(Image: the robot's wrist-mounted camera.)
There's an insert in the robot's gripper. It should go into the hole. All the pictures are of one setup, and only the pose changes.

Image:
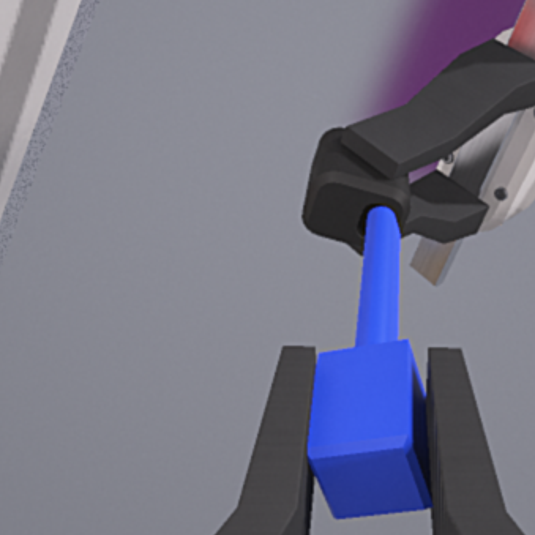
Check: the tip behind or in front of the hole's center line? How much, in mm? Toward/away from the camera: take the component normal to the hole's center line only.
In front, 11.0 mm
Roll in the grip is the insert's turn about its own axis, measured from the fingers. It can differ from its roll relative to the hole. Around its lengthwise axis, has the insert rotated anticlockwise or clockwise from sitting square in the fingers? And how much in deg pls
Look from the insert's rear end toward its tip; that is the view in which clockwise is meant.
Anticlockwise, 15 deg
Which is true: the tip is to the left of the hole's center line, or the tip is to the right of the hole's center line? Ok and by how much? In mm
Right, 2.7 mm
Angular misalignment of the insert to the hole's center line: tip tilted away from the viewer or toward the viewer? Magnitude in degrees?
Away, 1 deg

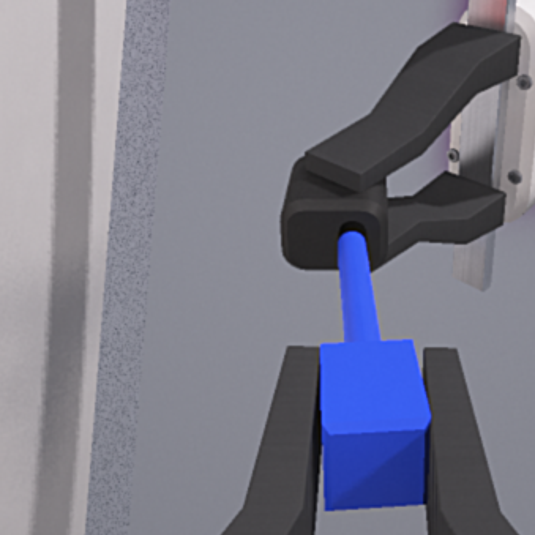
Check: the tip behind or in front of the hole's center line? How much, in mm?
In front, 2.8 mm
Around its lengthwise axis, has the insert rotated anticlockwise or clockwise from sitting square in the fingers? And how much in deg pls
0 deg
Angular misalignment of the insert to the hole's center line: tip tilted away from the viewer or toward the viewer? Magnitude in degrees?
Away, 8 deg

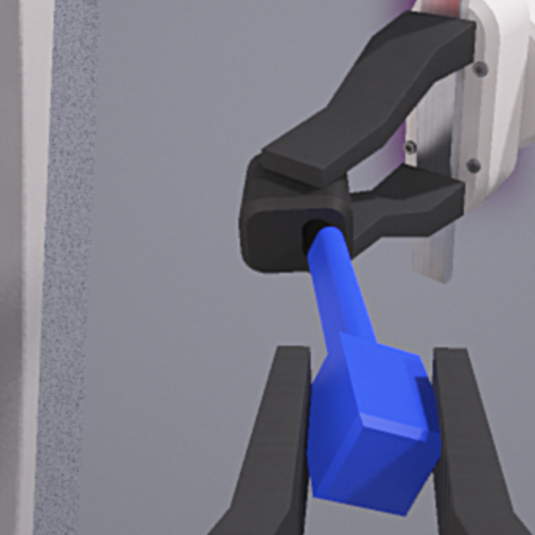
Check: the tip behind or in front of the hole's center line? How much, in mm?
0.0 mm
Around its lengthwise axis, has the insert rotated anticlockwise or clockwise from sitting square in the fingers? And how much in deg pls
Clockwise, 26 deg
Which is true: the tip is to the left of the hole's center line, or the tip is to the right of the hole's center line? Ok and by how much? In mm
Right, 1.8 mm
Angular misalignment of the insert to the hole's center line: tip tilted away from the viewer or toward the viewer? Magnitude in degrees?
Away, 5 deg

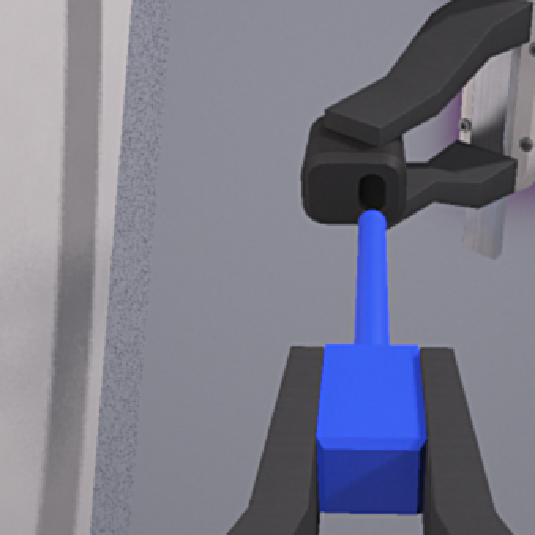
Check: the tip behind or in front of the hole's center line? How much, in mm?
0.0 mm
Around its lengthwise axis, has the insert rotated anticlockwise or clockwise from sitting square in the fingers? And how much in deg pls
0 deg
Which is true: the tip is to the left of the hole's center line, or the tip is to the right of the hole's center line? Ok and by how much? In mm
0.0 mm
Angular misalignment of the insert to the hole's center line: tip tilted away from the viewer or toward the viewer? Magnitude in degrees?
0 deg
